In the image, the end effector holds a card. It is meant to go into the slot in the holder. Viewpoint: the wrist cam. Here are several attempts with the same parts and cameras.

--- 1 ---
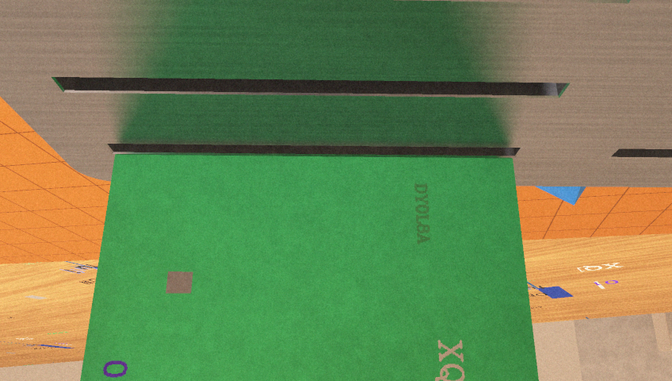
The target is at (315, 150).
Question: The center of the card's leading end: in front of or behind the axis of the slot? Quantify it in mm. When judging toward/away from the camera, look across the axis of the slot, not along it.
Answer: 0 mm

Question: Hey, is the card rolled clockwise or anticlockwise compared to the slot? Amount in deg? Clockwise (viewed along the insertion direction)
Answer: 0°

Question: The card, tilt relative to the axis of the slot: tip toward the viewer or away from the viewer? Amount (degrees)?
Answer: 0°

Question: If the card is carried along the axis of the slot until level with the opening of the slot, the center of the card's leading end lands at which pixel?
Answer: (315, 150)

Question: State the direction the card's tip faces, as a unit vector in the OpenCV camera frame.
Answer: [0.00, -0.93, 0.36]

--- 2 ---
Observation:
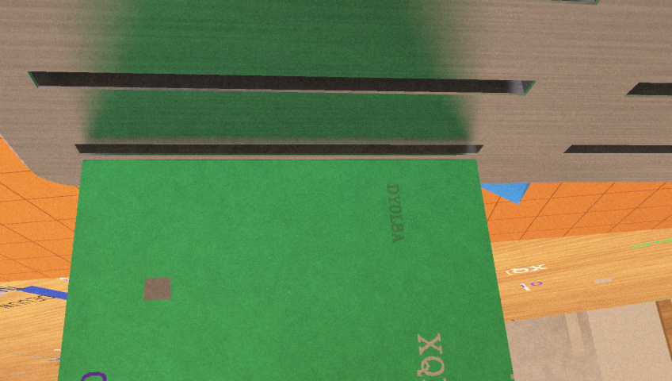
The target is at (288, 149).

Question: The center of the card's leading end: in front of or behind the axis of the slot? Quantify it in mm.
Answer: 0 mm

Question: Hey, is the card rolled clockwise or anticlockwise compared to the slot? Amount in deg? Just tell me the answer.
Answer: 0°

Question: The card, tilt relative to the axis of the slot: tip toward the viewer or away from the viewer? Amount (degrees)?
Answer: 0°

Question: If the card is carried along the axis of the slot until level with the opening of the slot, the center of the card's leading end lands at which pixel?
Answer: (288, 150)

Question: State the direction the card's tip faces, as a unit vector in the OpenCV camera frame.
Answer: [-0.06, -0.92, 0.38]

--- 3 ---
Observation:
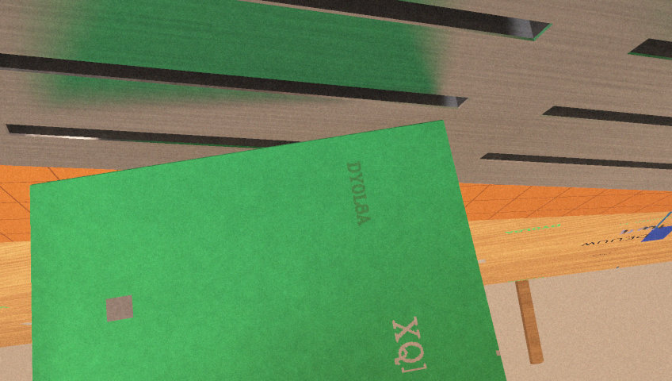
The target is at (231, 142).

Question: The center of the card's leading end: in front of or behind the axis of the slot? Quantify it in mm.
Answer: In front, 5 mm

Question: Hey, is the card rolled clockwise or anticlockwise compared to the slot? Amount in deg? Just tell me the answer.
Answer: Anticlockwise, 19°

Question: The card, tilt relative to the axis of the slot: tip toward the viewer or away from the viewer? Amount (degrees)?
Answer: Toward, 1°

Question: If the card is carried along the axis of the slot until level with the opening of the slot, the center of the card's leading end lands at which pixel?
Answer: (239, 125)

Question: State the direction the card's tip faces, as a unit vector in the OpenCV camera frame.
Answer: [-0.17, -0.94, 0.29]

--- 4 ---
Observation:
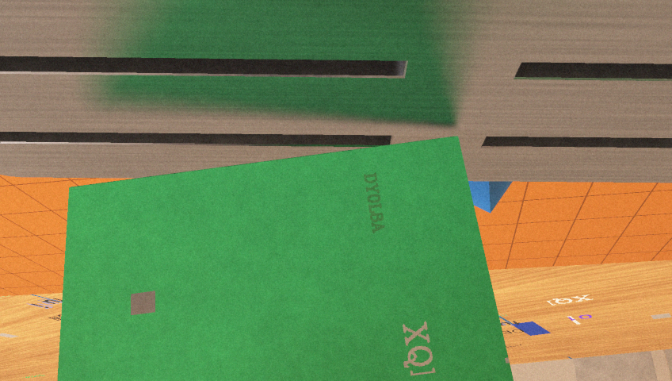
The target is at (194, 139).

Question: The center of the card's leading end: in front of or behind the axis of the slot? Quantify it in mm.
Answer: In front, 3 mm

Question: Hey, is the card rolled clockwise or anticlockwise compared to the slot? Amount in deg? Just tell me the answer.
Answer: Anticlockwise, 4°

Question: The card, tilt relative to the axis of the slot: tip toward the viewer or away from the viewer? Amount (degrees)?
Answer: Toward, 2°

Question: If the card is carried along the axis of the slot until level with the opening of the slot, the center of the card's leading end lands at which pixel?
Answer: (265, 137)

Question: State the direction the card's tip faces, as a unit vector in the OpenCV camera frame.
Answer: [-0.12, -0.92, 0.38]

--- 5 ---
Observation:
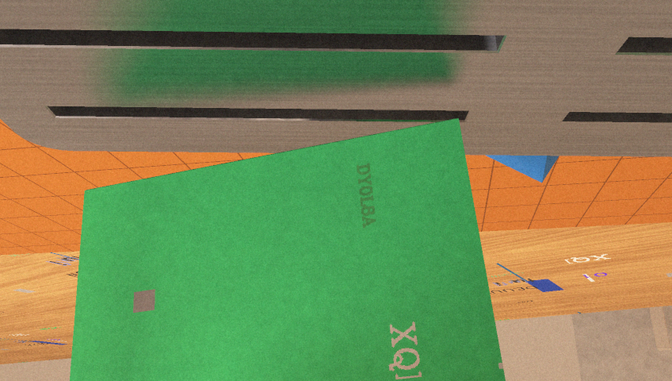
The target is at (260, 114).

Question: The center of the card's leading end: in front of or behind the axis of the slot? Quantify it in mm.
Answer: Behind, 3 mm

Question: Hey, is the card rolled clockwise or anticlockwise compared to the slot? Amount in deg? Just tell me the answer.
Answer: Anticlockwise, 16°

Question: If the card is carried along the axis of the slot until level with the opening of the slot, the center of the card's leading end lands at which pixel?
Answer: (261, 124)

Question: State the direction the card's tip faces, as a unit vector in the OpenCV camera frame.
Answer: [-0.08, -0.93, 0.36]

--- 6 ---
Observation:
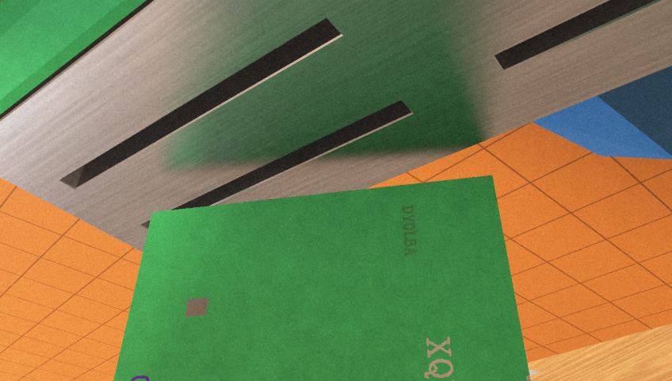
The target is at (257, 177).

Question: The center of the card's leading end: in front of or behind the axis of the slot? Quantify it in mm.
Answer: In front, 2 mm

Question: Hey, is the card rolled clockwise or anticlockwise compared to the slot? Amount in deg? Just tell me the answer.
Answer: Clockwise, 26°

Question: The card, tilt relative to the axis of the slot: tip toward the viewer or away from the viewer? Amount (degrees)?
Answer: 0°

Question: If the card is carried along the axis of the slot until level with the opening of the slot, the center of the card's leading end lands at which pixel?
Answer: (316, 177)

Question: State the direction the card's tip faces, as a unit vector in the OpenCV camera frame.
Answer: [0.01, -0.81, 0.59]
